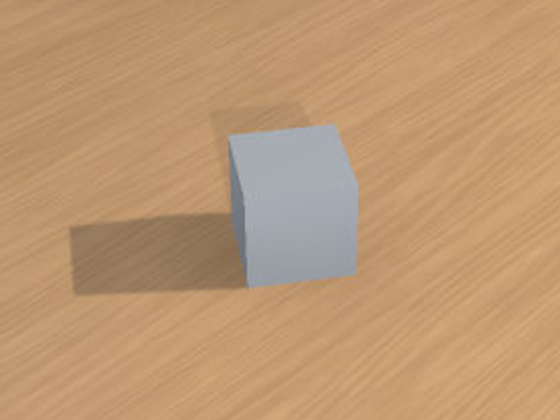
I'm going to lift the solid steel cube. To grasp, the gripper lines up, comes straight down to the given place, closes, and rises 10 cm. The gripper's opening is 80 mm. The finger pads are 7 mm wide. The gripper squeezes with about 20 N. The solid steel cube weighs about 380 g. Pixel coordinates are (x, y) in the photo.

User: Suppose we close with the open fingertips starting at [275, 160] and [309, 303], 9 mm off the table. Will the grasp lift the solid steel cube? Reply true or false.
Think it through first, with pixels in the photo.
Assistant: Way in: clear.
The fingers overlap it by 28 mm from their tips.
Width at the pads: 36 mm
Once gripped, the pads press on it head-on.
Weight: about 380 g
Center of mass: [291, 204], 1 mm horizontally from the middle of where it's gripped
The pads can hold that.
Answer: true
